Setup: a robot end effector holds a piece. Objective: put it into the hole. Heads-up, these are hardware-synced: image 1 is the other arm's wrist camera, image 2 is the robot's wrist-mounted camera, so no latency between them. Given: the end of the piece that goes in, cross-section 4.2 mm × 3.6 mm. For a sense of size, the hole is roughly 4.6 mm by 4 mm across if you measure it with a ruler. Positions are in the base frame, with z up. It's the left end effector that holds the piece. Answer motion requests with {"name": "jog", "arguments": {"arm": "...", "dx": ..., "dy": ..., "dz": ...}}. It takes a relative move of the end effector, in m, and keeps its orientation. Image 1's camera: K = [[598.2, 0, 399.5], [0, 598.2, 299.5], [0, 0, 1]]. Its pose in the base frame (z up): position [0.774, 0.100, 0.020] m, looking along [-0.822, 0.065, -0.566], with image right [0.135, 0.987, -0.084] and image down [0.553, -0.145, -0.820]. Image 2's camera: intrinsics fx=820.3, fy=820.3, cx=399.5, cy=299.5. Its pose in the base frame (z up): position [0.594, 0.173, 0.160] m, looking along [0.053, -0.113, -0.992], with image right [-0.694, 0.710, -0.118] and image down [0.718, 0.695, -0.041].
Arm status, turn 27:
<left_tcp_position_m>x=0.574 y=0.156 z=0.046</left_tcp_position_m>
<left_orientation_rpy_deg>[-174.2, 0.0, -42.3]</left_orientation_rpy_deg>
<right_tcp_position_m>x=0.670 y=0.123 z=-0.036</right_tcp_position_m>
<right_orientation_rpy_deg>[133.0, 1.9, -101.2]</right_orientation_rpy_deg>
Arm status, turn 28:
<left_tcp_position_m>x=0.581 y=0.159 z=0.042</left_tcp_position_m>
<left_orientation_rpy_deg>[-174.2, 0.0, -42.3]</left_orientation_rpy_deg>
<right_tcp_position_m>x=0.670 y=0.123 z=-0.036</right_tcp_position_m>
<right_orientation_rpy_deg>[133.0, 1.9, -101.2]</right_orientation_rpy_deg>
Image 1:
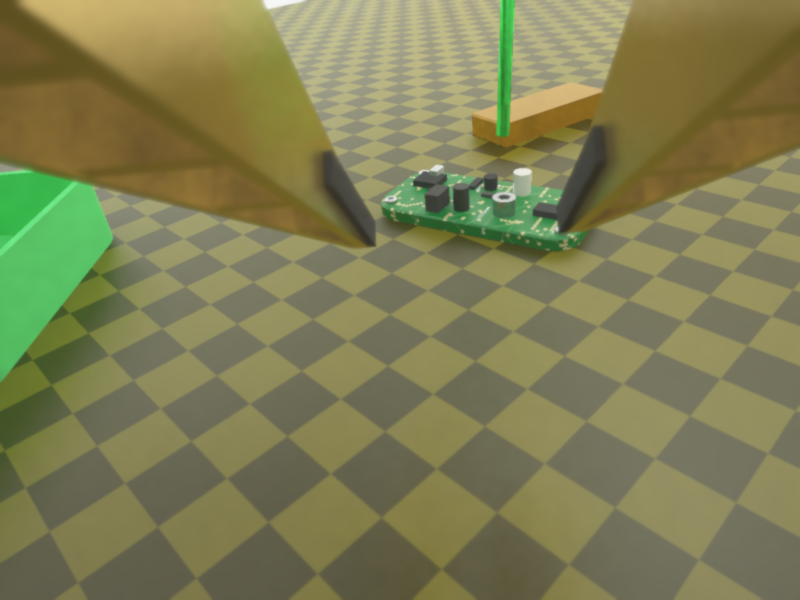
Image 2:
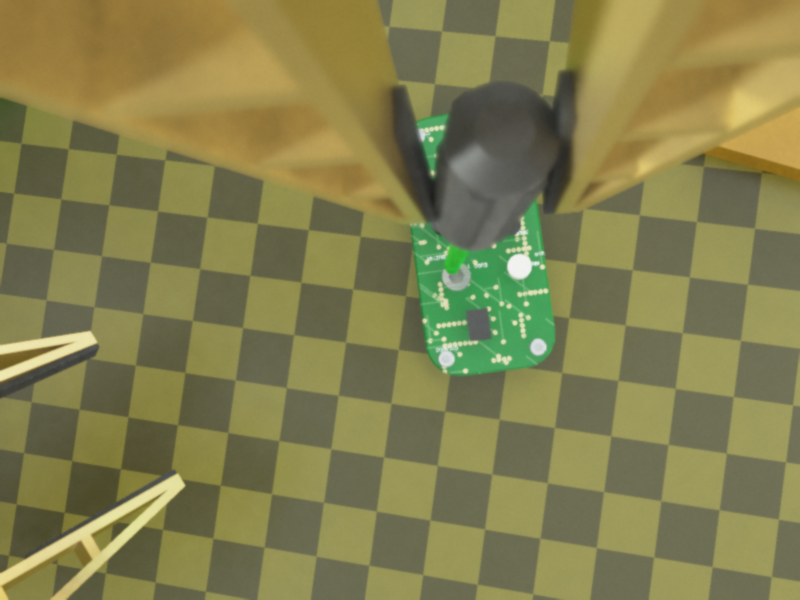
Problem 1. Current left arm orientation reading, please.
[-174.2, 0.0, -42.3]
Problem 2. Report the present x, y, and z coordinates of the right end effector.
x=0.670 y=0.123 z=-0.036
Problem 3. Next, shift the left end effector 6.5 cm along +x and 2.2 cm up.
{"name": "jog", "arguments": {"arm": "left", "dx": 0.065, "dy": 0.000, "dz": 0.022}}
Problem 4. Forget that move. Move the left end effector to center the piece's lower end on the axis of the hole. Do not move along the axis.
{"name": "jog", "arguments": {"arm": "left", "dx": 0.001, "dy": 0.001, "dz": 0.000}}
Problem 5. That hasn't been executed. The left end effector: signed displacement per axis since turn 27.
x=0.007 y=0.003 z=-0.004
